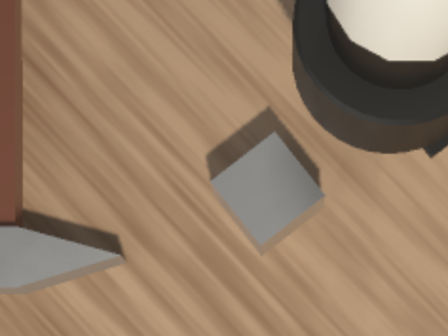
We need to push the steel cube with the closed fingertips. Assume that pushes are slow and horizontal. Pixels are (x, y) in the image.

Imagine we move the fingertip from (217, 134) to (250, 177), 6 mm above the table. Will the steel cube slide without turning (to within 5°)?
Yes
